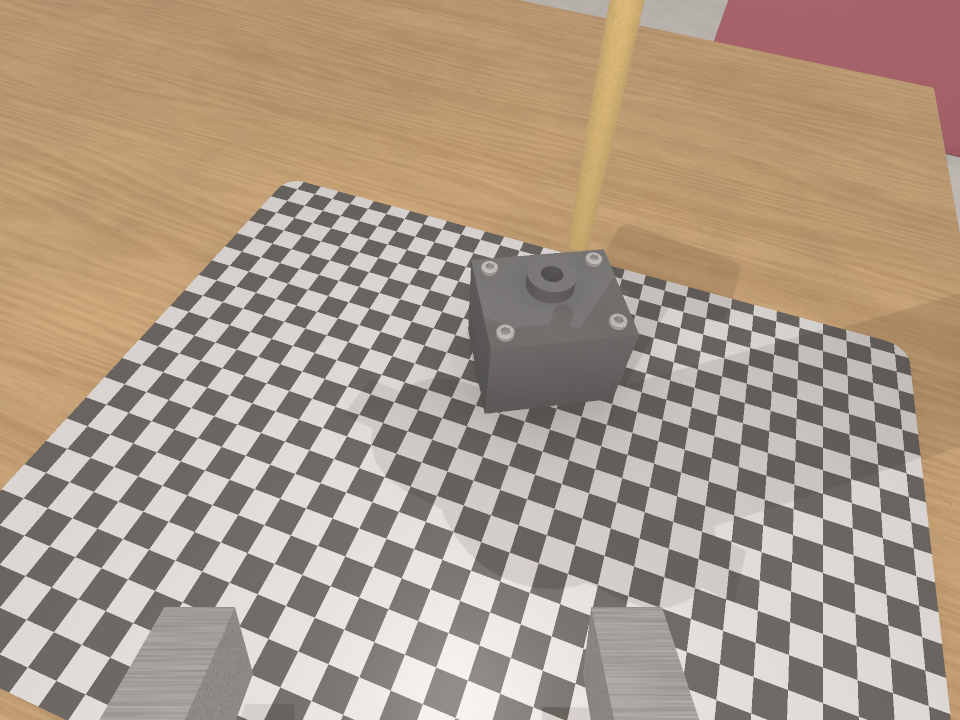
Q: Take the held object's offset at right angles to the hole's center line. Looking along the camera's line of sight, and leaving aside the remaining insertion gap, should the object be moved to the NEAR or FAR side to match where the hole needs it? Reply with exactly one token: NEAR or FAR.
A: FAR
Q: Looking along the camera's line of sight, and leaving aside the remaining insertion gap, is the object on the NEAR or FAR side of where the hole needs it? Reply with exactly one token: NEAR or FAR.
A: NEAR
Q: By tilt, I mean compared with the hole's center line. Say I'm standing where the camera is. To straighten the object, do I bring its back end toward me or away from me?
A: Away
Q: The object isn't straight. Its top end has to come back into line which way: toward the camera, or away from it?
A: away
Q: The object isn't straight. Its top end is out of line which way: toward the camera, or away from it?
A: toward
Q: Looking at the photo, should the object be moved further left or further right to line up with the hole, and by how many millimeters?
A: Further left, 5.8 mm
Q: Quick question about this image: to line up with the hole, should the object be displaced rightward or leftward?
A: It should be displaced leftward.
